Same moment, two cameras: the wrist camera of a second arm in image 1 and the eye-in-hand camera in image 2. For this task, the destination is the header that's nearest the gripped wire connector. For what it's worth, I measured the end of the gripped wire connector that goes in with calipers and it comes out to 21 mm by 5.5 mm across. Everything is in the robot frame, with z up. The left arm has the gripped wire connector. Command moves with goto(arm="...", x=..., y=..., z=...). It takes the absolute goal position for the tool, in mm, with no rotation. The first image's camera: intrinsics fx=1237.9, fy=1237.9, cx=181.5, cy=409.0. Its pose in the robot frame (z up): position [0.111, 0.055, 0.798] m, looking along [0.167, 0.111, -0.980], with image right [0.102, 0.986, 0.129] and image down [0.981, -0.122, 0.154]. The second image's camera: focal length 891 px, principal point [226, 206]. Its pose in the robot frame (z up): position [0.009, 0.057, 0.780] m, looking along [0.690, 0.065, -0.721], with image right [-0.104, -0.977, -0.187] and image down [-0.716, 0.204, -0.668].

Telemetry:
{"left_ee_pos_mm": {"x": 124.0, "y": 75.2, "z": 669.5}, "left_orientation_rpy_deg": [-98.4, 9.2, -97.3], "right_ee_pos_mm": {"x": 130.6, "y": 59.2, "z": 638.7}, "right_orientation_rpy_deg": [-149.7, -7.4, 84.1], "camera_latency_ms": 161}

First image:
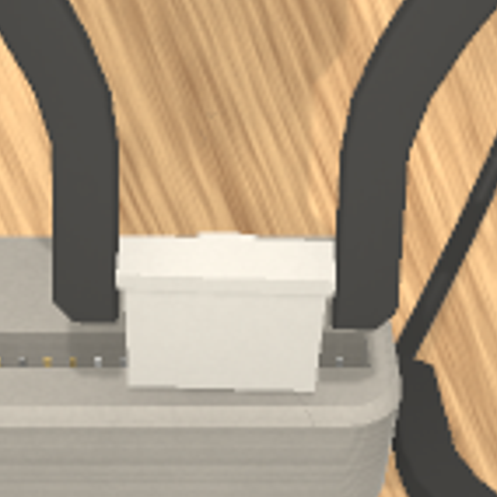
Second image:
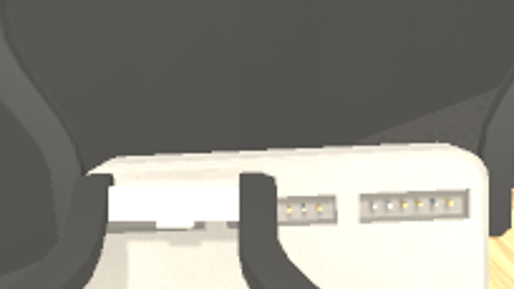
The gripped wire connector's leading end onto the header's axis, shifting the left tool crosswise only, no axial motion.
goto(arm="left", x=122.0, y=82.4, z=667.0)
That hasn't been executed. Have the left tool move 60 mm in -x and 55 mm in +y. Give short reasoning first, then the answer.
Now at {"x": 124.0, "y": 75.2, "z": 669.5}
Move by {"x": -60.0, "y": 55.0, "z": 0.0}
x: 124.0 - 60.0 = 64.0
y: 75.2 + 55.0 = 130.2
z: 669.5 + 0.0 = 669.5
Answer: goto(arm="left", x=64.0, y=130.2, z=669.5)
